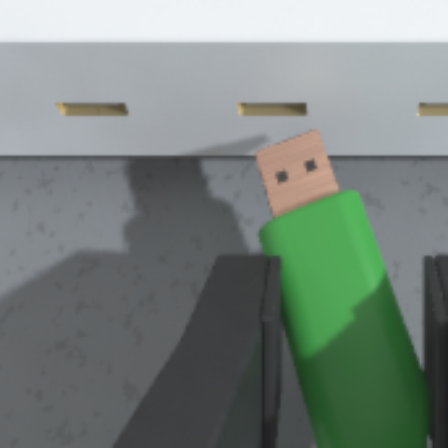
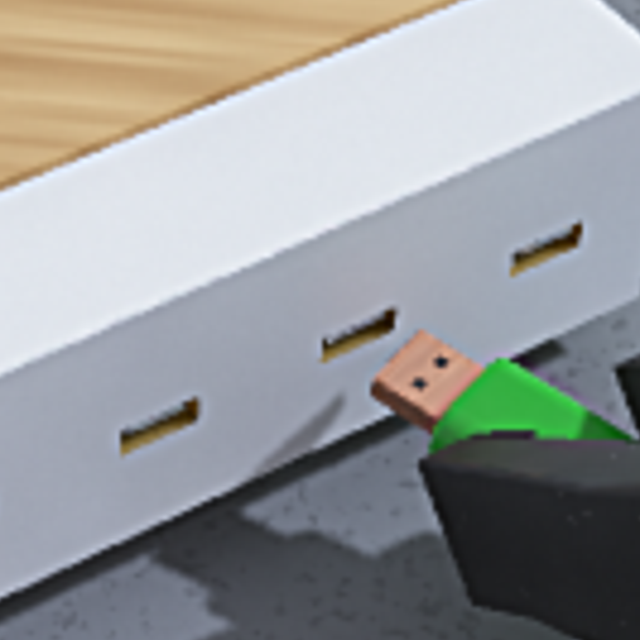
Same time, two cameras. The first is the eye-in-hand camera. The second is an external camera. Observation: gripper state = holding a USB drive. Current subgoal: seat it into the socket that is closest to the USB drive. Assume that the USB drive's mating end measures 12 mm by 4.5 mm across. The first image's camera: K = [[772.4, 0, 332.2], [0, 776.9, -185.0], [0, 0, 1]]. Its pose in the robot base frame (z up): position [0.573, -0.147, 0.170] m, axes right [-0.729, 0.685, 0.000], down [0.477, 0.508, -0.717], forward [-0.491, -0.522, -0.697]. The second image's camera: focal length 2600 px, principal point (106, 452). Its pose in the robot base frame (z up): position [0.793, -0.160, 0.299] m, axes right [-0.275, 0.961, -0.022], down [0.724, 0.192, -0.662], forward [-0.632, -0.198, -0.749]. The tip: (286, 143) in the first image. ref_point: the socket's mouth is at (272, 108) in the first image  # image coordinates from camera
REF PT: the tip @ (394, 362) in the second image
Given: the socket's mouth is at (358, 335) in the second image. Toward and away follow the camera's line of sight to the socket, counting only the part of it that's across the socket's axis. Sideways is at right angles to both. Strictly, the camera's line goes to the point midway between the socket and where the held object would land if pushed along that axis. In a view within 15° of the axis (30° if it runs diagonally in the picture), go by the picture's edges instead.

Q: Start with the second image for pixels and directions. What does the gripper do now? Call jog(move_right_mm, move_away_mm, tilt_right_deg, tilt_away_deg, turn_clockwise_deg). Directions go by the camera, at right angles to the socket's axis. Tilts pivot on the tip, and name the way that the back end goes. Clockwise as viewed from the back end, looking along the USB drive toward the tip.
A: jog(-1.1, -3.4, -14, -16, 0)
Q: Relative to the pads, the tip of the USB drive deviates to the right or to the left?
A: Left
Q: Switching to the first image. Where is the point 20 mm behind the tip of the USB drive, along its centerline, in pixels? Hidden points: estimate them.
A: (323, 260)
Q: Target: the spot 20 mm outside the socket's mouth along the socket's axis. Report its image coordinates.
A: (265, 225)
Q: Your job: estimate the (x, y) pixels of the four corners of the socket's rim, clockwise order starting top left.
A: (236, 102), (306, 102), (307, 115), (239, 115)
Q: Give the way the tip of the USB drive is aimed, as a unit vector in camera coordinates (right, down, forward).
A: [-0.35, -0.73, 0.59]
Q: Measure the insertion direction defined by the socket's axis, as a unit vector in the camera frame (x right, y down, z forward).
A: [0.00, -0.70, 0.72]
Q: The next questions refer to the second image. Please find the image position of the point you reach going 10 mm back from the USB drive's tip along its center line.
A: (452, 398)
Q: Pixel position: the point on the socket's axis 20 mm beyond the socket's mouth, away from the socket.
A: (441, 422)
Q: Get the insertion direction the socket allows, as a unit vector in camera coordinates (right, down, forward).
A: [-0.51, -0.64, 0.58]
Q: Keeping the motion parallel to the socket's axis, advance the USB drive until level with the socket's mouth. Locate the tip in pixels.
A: (373, 339)
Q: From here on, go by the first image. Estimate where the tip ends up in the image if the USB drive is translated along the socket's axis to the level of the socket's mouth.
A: (287, 114)
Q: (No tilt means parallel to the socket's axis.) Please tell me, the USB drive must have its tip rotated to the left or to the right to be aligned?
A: To the right.
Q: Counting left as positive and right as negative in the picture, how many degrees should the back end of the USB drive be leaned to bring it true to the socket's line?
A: 21°
